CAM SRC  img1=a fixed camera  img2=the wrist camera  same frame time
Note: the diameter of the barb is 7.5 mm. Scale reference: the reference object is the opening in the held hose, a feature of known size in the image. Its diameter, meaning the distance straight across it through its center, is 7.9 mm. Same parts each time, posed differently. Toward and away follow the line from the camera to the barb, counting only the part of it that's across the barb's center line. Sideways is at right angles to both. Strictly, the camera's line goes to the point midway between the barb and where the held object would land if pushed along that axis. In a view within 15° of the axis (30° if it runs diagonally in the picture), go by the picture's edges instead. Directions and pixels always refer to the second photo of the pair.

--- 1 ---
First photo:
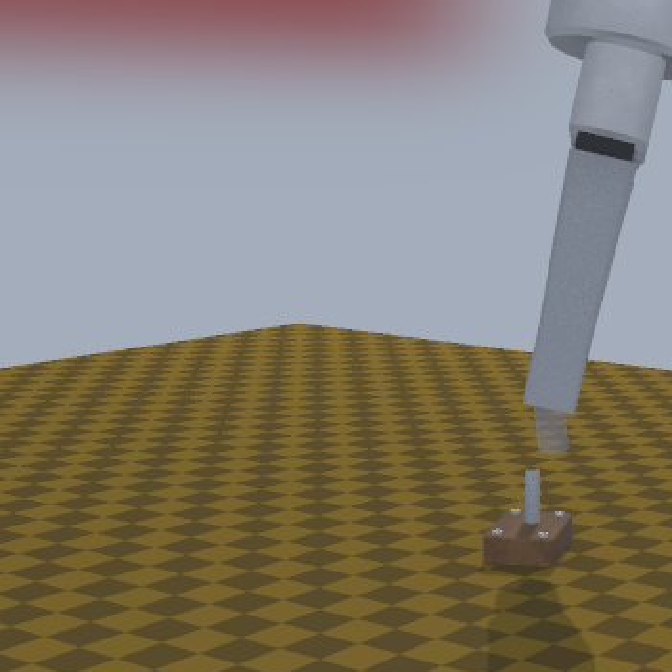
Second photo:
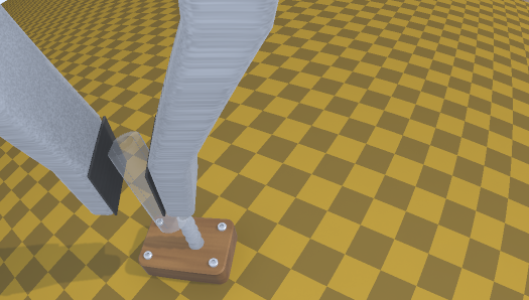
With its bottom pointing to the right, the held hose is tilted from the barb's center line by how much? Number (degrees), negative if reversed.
5

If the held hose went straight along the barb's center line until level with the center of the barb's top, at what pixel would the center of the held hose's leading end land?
(180, 234)

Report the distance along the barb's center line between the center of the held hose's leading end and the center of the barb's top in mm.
10 mm

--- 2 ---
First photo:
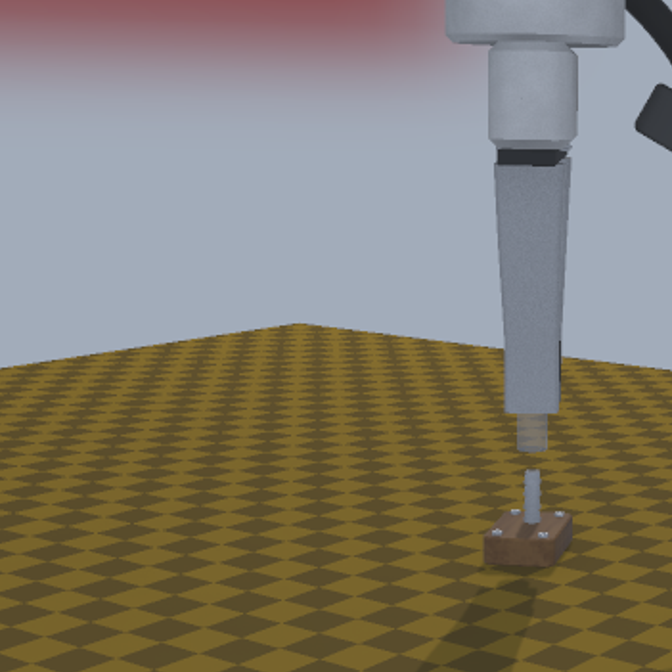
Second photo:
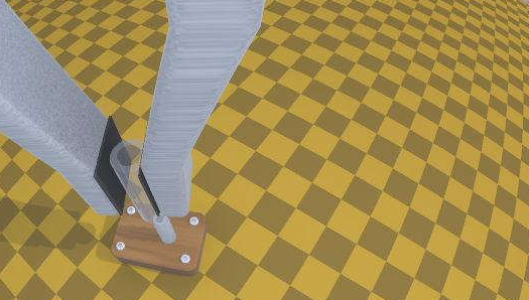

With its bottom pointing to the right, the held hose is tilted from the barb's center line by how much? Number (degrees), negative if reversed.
0

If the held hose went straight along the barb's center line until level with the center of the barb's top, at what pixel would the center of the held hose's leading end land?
(159, 218)

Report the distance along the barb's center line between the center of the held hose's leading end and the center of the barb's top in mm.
10 mm

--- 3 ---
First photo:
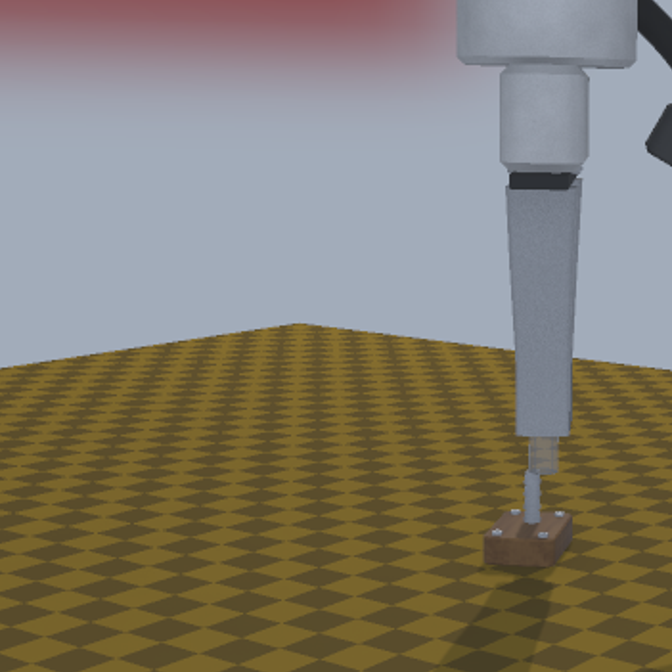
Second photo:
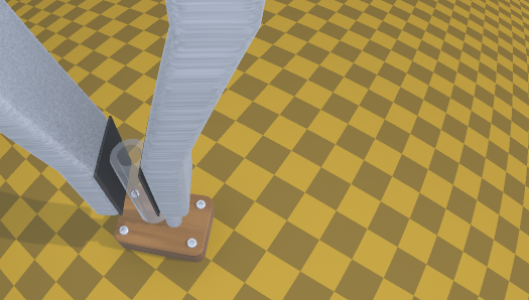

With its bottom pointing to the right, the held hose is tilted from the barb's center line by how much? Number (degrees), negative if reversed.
0

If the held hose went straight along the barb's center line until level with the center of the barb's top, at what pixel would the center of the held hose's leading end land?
(155, 210)

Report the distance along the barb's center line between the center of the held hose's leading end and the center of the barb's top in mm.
1 mm

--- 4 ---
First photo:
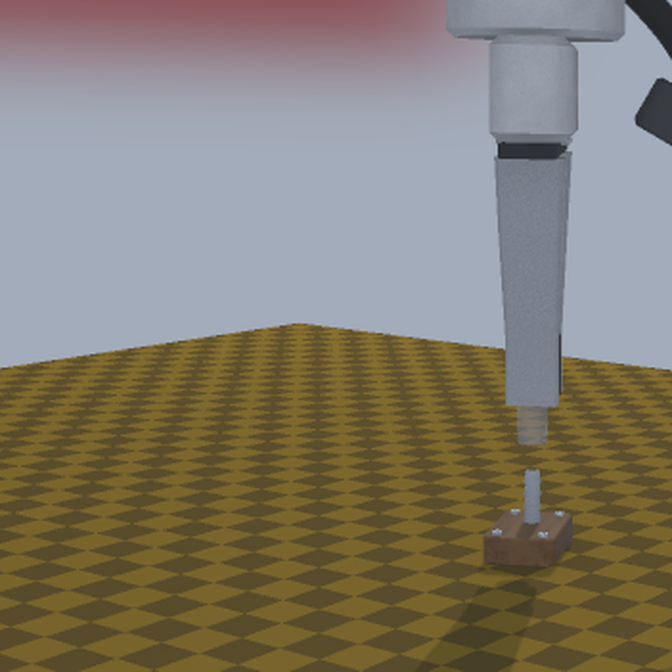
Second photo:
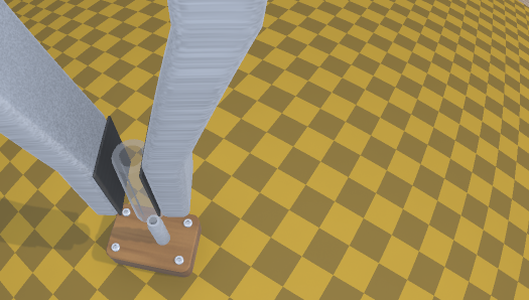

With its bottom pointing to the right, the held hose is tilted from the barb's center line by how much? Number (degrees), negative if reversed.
-3

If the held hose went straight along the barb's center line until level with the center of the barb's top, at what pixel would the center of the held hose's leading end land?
(156, 220)

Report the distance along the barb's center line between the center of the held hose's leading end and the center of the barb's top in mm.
12 mm

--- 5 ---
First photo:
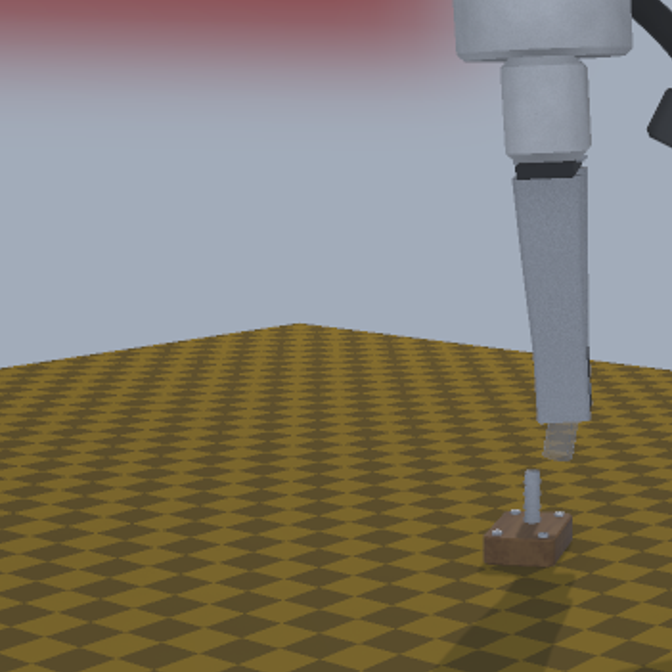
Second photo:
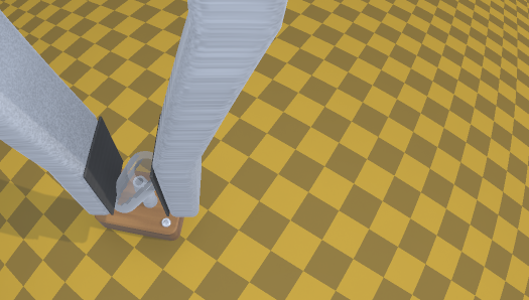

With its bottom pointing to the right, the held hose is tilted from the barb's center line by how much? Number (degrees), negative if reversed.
-28

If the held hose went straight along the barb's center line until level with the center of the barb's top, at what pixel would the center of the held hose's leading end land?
(128, 204)

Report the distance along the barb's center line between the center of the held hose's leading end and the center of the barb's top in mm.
7 mm
